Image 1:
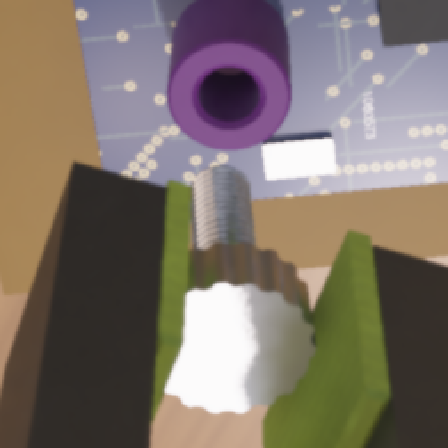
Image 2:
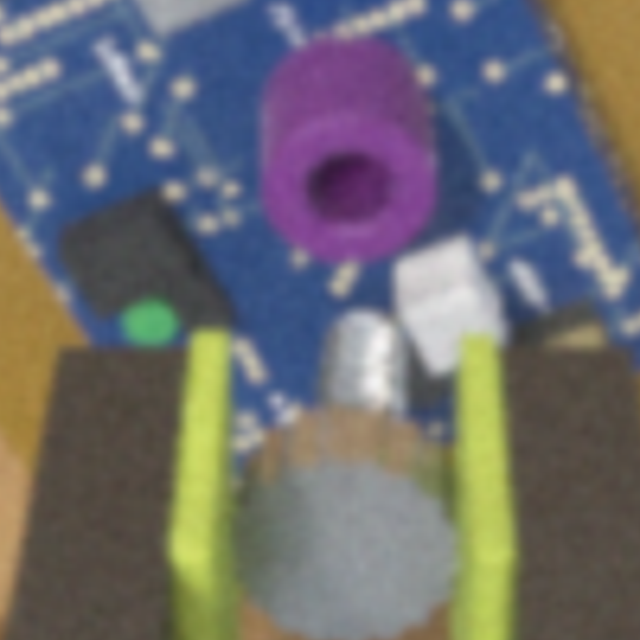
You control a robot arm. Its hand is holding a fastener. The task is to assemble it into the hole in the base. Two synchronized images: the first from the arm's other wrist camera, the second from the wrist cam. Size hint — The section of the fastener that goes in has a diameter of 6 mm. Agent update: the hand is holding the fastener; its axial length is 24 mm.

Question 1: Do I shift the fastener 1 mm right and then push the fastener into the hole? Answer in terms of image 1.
No. Swing the fastener's tail end 4 degrees left and 5 degrees closer to the camera, pivoting on its tip. Then make that move, and push it straight in.

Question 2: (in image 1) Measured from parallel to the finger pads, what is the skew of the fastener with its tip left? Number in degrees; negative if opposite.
3
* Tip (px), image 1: [220, 188]
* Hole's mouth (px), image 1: [229, 97]
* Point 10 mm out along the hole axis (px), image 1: [227, 141]
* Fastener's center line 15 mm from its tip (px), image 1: [227, 285]
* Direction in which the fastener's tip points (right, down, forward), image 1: [-0.05, -0.56, 0.83]
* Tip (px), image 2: [365, 348]
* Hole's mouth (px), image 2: [349, 193]
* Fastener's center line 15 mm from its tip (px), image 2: [351, 472]
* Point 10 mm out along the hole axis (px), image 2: [352, 266]
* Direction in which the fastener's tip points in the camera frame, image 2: [0.06, -0.51, 0.86]
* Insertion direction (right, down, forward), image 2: [-0.02, -0.56, 0.83]
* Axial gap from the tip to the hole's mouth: 20 mm
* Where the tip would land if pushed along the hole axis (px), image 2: [358, 194]
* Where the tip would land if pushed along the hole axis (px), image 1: [223, 95]

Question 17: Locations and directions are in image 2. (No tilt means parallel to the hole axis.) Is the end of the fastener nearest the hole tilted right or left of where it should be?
right

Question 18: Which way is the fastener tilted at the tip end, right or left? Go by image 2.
Right
